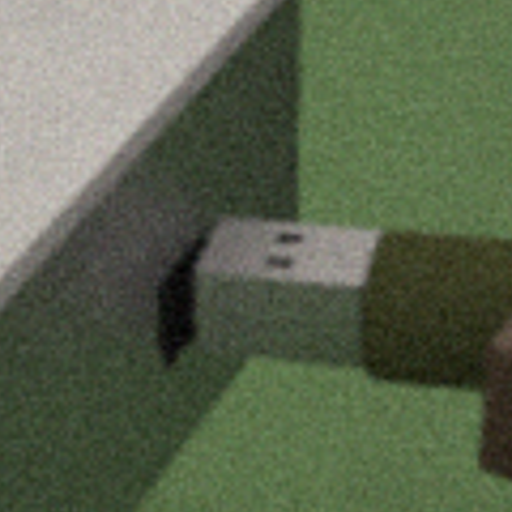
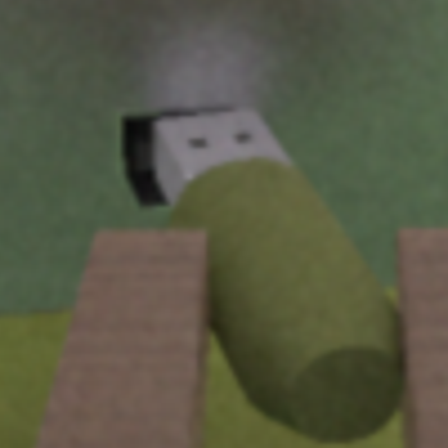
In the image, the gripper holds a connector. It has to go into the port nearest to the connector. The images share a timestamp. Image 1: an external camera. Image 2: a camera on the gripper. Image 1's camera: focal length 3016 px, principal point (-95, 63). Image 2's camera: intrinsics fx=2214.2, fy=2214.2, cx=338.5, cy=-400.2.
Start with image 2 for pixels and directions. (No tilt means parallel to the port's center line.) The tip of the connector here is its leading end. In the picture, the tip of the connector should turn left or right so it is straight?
right
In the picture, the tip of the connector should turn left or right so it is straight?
right
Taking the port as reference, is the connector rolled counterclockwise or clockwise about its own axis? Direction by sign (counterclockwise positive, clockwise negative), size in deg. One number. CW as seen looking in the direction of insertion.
0.0
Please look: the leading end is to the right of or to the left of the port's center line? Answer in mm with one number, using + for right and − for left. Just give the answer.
2
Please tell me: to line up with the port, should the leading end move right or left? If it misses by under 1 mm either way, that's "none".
Left
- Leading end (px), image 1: (206, 288)
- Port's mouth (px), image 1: (181, 305)
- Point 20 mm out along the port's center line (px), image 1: (455, 364)
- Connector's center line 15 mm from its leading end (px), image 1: (418, 308)
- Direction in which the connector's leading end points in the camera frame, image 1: [-0.95, -0.07, 0.32]
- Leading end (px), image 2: (204, 157)
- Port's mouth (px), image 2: (176, 158)
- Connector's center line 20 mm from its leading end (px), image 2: (269, 265)
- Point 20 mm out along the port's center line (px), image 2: (195, 281)
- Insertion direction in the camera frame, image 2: [-0.14, -0.19, 0.97]
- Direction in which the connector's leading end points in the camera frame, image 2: [-0.29, -0.14, 0.95]
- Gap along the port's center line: 1 mm
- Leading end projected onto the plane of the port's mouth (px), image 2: (203, 151)
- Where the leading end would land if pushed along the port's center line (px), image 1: (192, 285)
